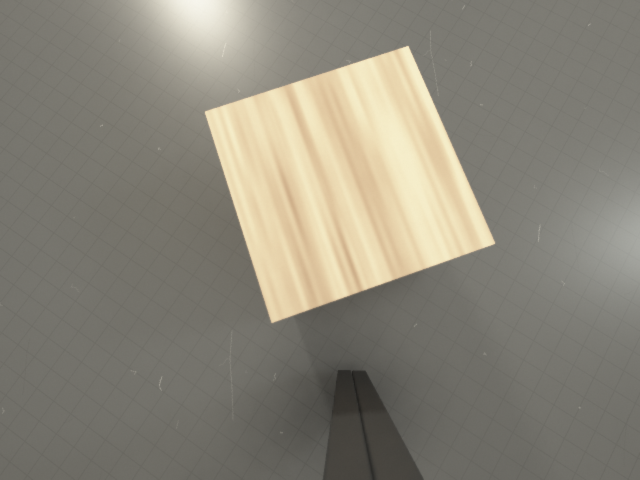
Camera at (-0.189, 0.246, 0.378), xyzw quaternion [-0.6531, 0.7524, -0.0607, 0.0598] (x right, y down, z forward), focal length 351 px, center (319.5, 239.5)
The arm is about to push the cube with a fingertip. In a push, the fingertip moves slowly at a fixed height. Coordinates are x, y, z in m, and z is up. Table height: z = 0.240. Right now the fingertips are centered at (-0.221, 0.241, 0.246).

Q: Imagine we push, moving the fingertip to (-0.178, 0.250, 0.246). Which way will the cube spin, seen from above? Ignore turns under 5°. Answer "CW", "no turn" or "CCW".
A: CW

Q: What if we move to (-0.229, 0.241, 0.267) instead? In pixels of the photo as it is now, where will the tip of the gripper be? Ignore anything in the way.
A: (361, 437)
